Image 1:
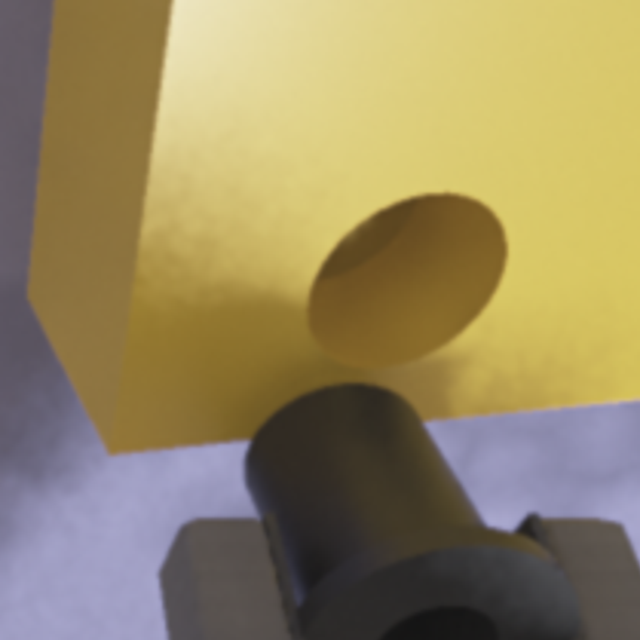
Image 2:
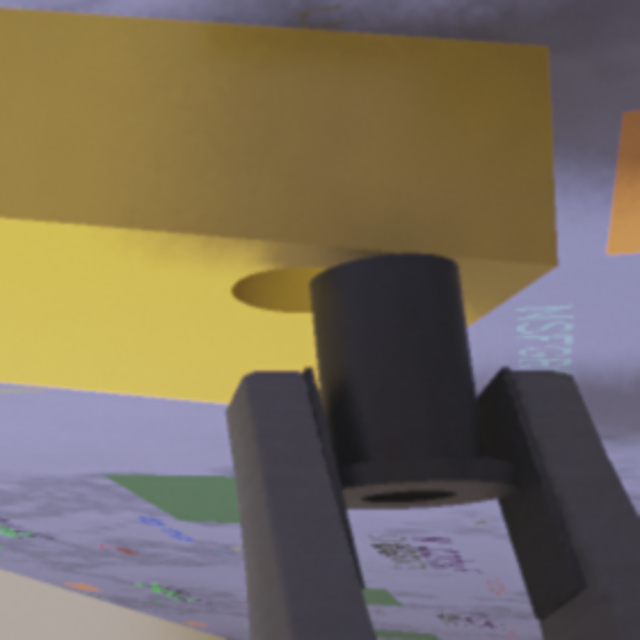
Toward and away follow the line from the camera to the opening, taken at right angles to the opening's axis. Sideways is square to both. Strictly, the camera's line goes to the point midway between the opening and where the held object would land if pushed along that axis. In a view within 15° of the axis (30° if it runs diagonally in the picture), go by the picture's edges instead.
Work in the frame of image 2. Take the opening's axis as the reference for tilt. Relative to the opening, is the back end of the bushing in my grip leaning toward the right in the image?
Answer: Yes
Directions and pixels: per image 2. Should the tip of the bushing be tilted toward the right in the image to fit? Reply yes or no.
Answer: yes
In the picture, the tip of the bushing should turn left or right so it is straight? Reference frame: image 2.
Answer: right
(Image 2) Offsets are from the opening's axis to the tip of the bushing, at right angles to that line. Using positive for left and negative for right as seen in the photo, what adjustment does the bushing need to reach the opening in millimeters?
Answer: +8 mm
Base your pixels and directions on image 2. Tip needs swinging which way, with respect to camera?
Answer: Away from the camera.
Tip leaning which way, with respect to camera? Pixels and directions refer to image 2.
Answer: Toward the camera.
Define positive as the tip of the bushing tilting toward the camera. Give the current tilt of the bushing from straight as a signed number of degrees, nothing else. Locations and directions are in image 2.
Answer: 2
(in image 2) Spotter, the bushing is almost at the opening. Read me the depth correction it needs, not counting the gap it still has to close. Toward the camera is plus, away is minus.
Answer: -11 mm
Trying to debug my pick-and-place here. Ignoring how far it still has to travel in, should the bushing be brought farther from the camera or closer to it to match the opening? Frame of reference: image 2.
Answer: Farther
